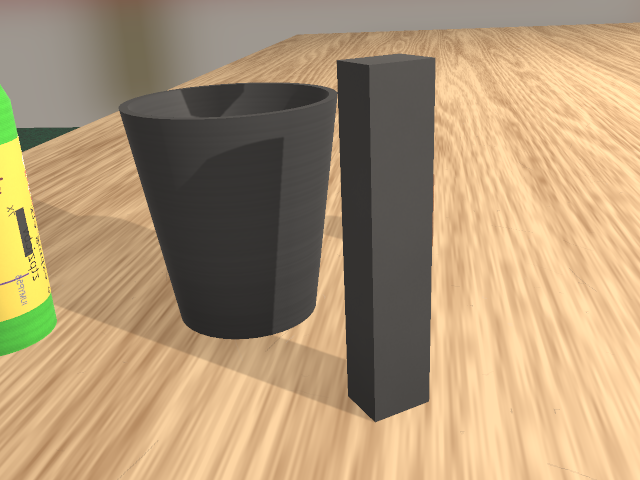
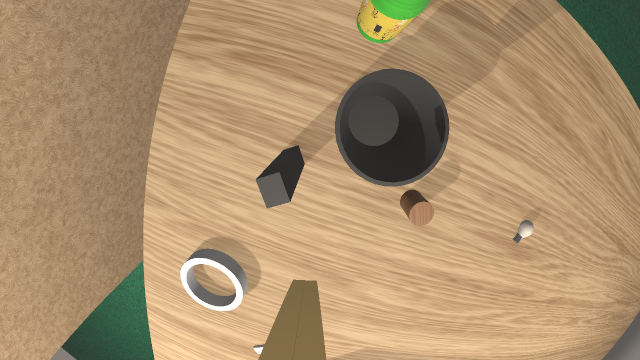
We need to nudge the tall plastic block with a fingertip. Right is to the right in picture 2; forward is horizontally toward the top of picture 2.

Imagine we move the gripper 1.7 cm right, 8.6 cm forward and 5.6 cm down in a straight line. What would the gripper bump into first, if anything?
Nothing
